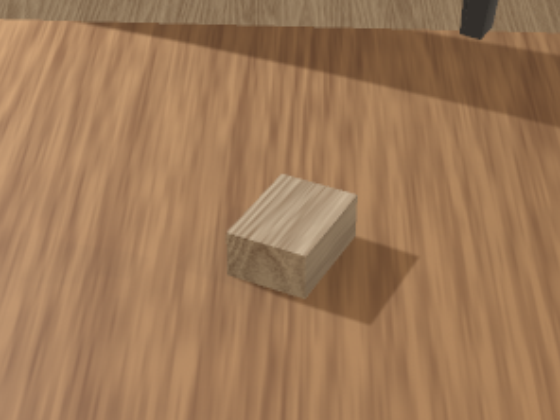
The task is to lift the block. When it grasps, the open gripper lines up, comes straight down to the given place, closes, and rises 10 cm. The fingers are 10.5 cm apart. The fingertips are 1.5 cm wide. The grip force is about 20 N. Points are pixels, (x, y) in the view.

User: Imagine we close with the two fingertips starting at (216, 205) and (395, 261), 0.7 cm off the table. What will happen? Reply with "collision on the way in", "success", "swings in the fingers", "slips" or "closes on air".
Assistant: success
